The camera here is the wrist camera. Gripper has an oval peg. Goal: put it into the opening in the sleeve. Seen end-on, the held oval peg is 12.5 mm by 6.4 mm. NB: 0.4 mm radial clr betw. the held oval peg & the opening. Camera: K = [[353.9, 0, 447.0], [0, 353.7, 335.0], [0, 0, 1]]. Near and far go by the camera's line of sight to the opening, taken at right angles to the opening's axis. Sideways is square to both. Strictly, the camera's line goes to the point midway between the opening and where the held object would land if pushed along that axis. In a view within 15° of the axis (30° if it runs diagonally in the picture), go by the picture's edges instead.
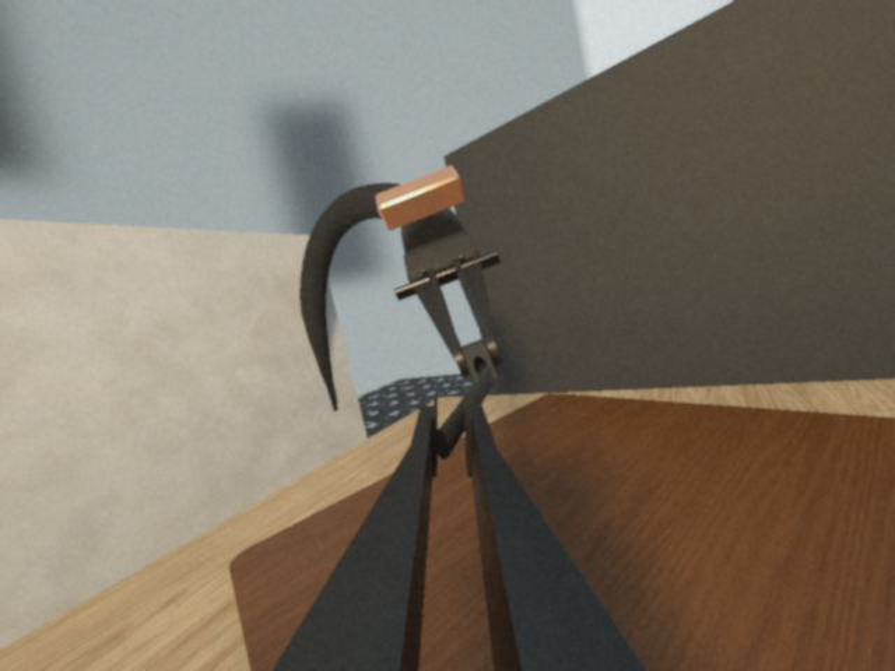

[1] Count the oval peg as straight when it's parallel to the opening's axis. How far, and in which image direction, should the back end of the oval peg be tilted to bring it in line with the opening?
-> 23° to the right
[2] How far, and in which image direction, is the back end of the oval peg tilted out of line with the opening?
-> 23° to the left
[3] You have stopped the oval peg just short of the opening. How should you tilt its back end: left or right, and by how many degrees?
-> Right, 23°
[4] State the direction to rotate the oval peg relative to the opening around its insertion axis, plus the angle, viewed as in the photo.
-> counterclockwise, 20°
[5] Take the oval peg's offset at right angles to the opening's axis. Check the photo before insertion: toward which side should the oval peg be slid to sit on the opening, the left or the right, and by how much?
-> The left, 1.3 mm
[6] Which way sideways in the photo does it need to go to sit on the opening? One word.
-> left
